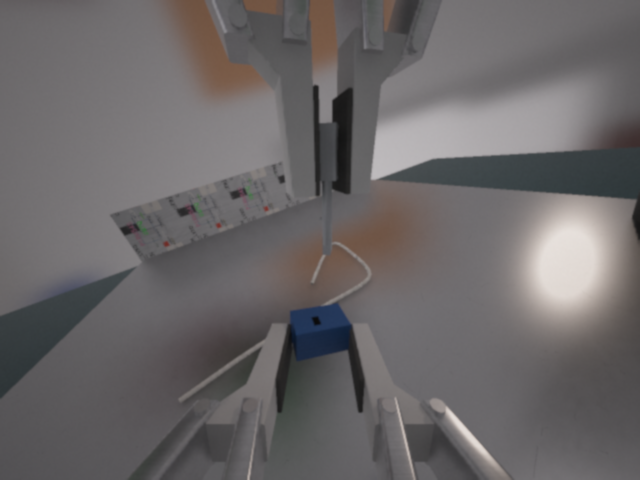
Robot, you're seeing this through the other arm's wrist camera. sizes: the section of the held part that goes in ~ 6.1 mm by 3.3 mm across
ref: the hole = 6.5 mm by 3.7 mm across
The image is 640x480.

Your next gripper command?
Swing the held part's back end 2.3° right, pivoting on its tip. Turn it 25.6° counterclockwise, as seen from its back end. Move the held part 4.2 mm left and 1.8 mm to the far side. Then guide it straight in.

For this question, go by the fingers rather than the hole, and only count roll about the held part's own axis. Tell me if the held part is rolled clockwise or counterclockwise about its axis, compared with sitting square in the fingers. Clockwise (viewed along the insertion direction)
clockwise
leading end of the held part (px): (327, 252)
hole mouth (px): (316, 320)
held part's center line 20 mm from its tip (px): (327, 207)
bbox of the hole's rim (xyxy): [311, 316, 321, 325]
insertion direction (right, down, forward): [-0.02, 0.95, 0.32]
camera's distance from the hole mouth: 11.7 cm
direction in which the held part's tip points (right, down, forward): [0.02, 0.94, 0.34]

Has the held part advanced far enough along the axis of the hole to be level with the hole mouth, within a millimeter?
no
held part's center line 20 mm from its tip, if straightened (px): (329, 206)
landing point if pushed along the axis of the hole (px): (324, 323)
